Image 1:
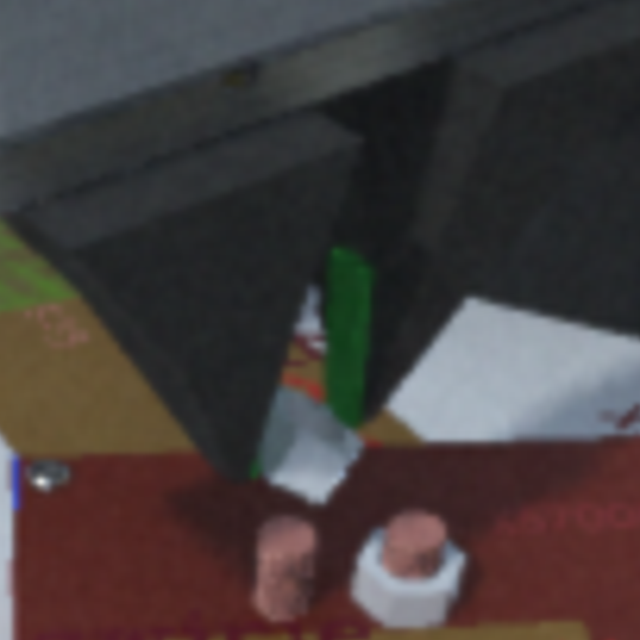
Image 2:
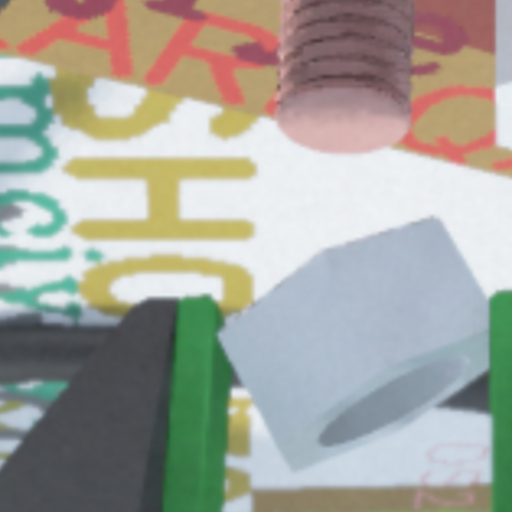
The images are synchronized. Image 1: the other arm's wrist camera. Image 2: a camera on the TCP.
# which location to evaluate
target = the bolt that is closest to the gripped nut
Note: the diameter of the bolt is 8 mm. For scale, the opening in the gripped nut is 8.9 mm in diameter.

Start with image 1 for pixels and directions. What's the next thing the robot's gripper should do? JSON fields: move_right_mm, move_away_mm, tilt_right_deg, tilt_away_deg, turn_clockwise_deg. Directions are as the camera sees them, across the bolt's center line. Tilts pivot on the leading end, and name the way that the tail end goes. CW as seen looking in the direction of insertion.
{"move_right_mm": 0.9, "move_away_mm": -1.0, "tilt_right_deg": -26, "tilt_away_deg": -16, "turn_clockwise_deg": 0}
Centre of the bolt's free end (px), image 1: x=287, y=535
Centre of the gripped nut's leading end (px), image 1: x=286, y=465
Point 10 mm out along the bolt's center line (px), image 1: x=293, y=476
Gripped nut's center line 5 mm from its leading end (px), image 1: x=307, y=433
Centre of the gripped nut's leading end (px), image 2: x=332, y=291
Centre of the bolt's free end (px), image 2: x=342, y=125
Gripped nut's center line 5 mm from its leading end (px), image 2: x=377, y=372
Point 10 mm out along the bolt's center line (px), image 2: x=336, y=289
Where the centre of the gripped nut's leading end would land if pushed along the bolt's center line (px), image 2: x=339, y=113
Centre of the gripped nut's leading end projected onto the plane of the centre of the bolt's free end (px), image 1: x=281, y=529
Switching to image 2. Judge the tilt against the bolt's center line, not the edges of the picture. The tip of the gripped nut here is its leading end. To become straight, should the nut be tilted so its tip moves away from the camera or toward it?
It should be tilted so its tip moves away from the camera.
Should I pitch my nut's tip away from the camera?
Yes.
